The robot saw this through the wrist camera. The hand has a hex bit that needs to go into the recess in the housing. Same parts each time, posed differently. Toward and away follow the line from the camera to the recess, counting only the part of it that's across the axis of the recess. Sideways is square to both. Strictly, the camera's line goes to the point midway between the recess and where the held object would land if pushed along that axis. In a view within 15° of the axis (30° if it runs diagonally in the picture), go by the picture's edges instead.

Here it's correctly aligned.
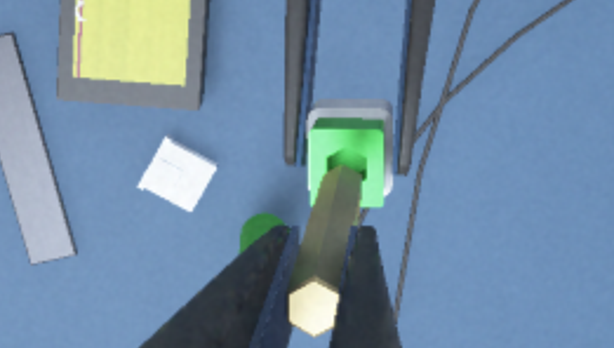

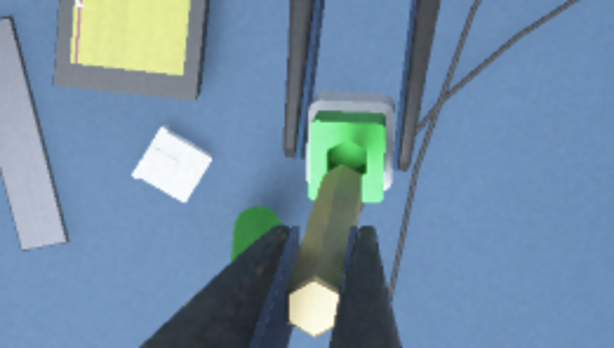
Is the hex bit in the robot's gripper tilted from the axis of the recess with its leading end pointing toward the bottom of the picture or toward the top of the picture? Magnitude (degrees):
0°
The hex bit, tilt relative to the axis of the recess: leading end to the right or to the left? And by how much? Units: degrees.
0°
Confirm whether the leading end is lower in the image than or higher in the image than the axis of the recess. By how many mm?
2 mm lower
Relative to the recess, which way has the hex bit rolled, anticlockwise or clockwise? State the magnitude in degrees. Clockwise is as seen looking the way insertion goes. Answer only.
2° anticlockwise
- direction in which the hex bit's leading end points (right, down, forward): [0.02, -0.18, 0.98]
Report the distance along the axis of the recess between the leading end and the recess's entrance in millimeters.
Unclear from nearly end-on: probably 0 to 18 mm. A look from the side would settle it.

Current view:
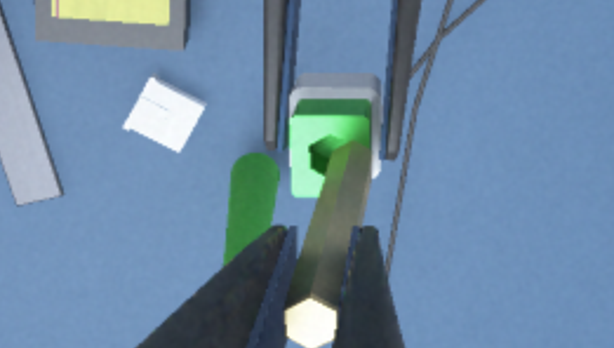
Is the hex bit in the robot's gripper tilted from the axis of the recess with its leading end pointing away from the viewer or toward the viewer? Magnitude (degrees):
1° toward
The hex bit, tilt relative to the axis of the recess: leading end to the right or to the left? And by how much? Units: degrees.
2° right
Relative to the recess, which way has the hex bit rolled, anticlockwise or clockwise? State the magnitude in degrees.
0°
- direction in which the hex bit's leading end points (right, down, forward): [0.06, -0.29, 0.95]
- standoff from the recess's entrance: 1 mm

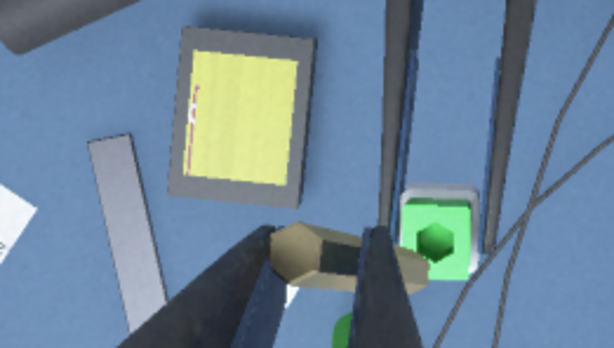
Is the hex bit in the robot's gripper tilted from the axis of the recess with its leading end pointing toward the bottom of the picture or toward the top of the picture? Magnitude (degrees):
14° down
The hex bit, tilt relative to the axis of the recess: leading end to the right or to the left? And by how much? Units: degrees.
10° right
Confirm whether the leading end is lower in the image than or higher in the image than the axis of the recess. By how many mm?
1 mm higher
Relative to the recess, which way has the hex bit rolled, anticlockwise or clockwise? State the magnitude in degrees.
2° clockwise
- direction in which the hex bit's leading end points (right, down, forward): [0.28, 0.20, 0.94]
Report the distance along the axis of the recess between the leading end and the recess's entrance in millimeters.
Unclear from nearly end-on: probably 16 to 38 mm. A look from the side would settle it.

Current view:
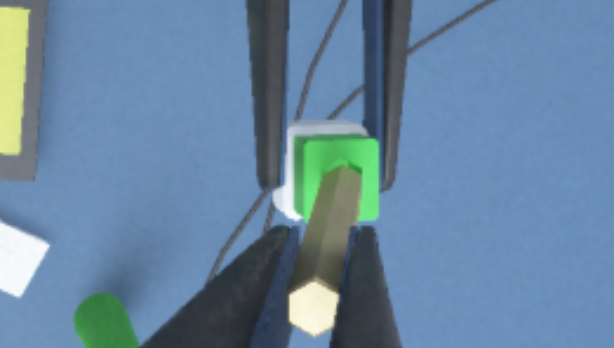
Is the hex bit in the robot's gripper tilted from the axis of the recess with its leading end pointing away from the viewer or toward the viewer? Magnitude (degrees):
12° away
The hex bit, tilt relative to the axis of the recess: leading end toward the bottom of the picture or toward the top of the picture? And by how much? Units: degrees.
15° up
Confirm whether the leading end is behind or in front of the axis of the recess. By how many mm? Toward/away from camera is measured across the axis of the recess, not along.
1 mm in front
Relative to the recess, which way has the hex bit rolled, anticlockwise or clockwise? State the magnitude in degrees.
1° anticlockwise
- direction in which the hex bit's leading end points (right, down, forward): [0.02, -0.18, 0.98]
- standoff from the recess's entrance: 6 mm

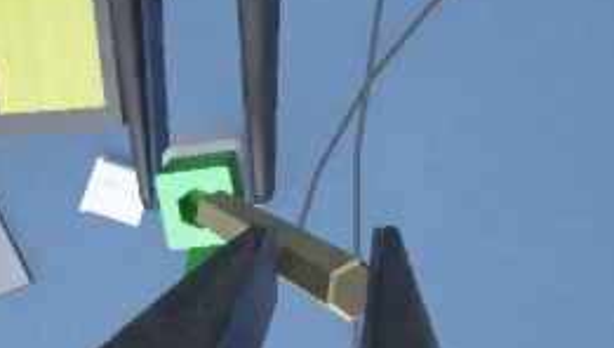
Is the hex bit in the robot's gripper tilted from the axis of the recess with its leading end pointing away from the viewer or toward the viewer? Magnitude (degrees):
21° away
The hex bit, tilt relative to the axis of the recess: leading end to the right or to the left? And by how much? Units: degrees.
20° left
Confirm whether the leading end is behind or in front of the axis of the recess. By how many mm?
7 mm in front
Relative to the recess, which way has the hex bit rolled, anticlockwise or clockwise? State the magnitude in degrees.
20° clockwise
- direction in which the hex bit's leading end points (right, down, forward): [-0.45, -0.08, 0.89]
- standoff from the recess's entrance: 14 mm

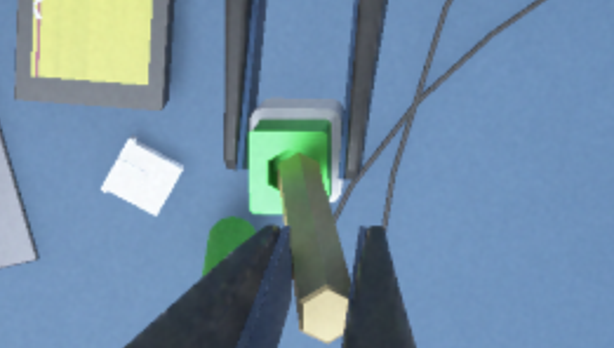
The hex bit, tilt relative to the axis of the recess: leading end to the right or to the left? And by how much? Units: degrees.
10° left
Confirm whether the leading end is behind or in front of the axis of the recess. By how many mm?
1 mm in front
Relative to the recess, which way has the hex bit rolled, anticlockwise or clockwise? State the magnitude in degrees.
0°
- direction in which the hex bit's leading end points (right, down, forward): [-0.14, -0.24, 0.96]
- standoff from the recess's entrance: 1 mm

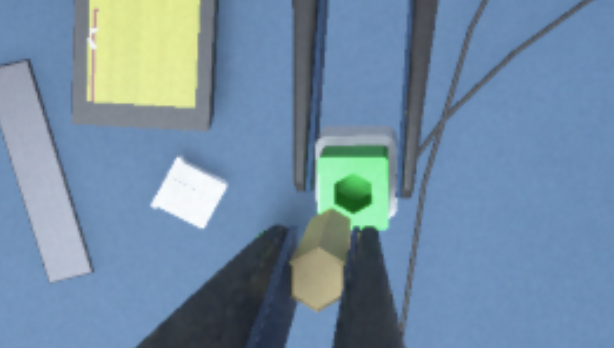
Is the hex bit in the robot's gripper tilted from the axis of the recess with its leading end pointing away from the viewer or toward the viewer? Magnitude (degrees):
12° away
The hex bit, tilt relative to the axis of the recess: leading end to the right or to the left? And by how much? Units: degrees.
0°
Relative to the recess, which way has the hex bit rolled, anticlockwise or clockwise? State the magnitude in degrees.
1° clockwise
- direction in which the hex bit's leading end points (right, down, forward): [-0.02, 0.02, 1.00]
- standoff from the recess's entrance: 23 mm
